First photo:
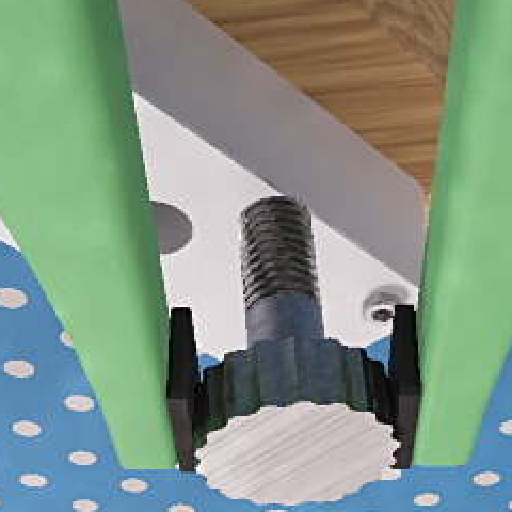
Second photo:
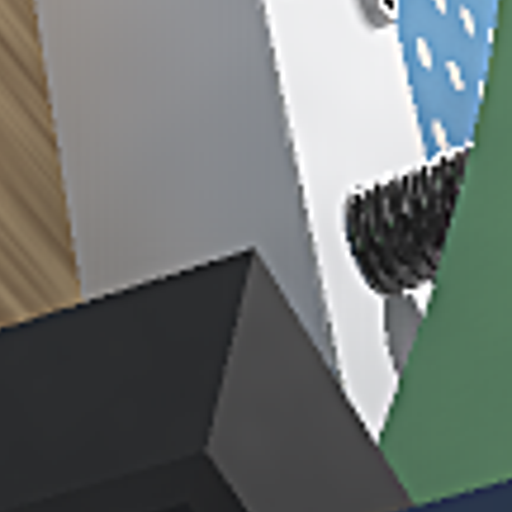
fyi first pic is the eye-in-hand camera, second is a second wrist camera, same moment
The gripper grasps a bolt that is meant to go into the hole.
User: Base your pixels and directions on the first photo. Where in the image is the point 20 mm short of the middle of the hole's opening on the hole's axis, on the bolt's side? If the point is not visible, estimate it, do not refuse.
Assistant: (142, 379)
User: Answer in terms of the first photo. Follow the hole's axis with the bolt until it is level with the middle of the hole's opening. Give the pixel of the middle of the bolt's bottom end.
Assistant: (274, 192)
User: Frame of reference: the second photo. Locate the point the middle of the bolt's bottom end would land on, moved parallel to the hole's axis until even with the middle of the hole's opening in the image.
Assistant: (319, 260)
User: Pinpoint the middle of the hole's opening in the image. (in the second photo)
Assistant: (410, 343)
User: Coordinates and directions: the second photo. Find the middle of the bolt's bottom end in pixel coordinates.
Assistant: (370, 244)
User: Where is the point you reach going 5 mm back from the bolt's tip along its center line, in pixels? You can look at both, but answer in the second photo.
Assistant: (436, 219)
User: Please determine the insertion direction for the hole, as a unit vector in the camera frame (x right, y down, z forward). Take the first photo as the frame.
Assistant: [0.00, -0.86, 0.51]
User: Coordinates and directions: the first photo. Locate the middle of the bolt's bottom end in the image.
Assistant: (274, 219)
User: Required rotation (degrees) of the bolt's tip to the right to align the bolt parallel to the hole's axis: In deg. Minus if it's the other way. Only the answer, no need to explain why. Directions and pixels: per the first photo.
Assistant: 4
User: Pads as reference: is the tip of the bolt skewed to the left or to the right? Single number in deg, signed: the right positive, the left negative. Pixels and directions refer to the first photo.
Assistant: -4
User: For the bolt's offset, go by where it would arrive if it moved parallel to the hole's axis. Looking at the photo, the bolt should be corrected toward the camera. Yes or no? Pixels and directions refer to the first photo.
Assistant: No
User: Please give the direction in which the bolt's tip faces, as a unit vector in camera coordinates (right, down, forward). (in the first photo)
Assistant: [-0.07, -0.86, 0.51]
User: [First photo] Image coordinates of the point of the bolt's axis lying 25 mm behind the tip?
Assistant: (293, 421)
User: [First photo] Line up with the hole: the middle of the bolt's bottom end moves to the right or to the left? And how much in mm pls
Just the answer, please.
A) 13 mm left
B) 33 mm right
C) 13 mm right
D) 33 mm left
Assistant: A
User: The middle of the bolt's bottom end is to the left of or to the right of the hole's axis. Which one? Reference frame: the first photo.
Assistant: right
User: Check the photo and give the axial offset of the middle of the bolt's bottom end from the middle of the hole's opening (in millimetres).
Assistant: 4 mm
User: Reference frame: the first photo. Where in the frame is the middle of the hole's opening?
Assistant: (151, 228)
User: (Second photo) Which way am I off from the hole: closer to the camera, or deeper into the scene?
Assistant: Closer to the camera.
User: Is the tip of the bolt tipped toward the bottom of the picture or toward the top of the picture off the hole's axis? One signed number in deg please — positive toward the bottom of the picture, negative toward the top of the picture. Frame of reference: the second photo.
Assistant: 3
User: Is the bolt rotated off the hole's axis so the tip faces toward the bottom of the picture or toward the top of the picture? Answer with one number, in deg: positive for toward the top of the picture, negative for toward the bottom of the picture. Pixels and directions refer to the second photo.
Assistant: -3
